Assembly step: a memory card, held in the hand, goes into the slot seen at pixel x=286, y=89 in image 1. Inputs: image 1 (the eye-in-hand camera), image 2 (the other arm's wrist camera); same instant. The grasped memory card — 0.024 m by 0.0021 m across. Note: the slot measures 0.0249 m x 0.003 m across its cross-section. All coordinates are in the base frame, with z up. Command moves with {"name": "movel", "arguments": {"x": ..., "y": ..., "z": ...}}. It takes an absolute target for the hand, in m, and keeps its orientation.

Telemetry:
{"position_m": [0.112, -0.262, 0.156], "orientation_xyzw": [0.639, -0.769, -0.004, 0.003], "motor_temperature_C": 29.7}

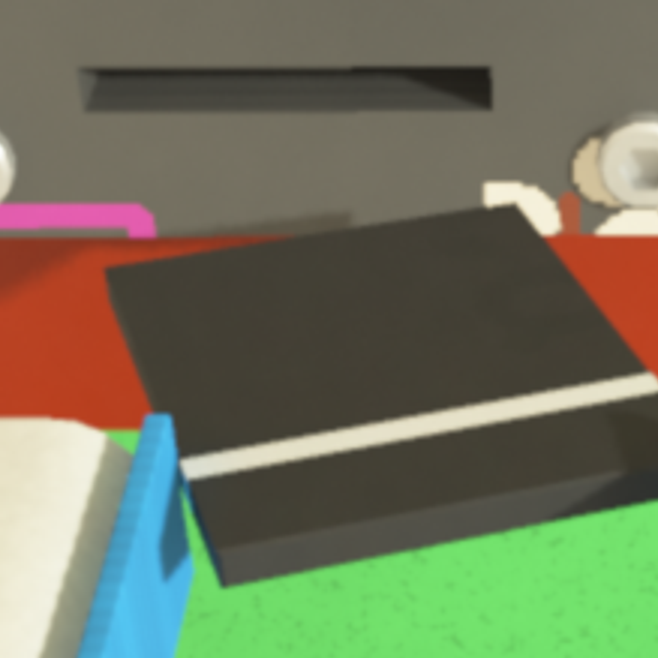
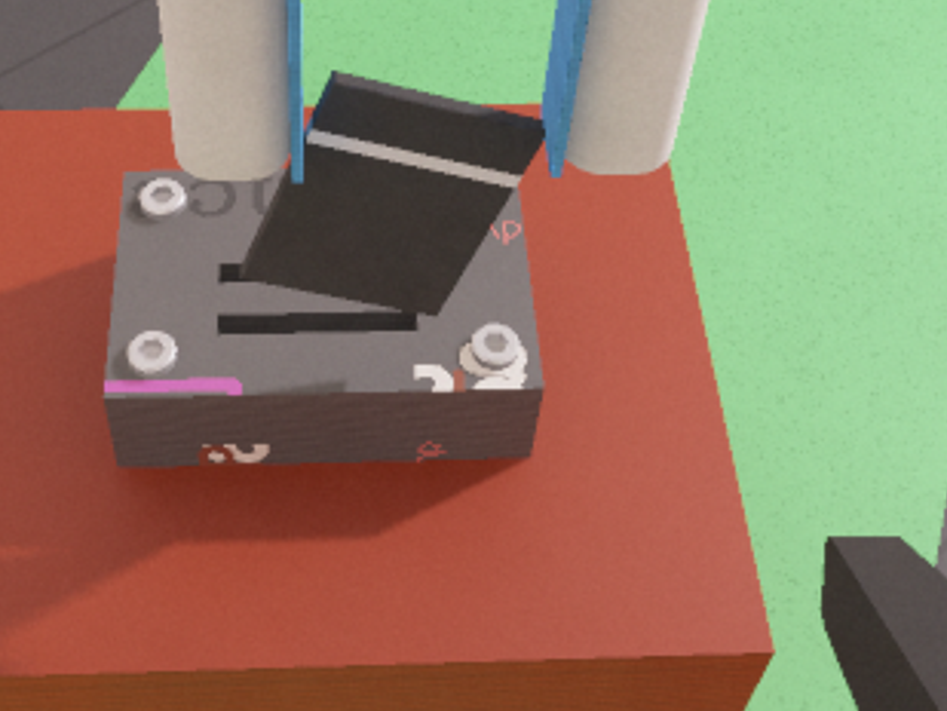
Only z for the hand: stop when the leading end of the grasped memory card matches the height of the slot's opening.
{"name": "movel", "arguments": {"x": 0.112, "y": -0.262, "z": 0.144}}

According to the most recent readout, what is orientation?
[0.639, -0.769, -0.004, 0.003]
